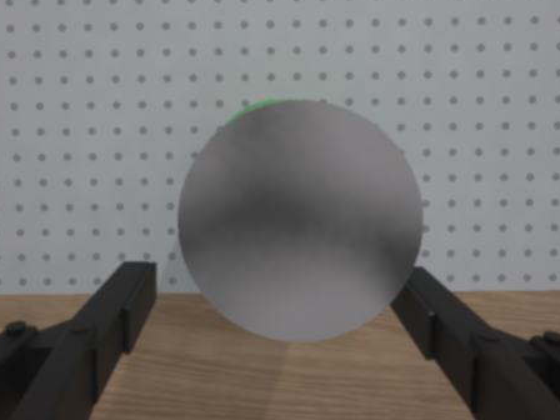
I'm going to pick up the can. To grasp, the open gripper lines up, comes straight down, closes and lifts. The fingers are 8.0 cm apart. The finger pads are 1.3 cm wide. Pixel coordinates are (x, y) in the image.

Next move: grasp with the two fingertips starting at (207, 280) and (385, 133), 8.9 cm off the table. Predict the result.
It's held firmly, and lifts cleanly.
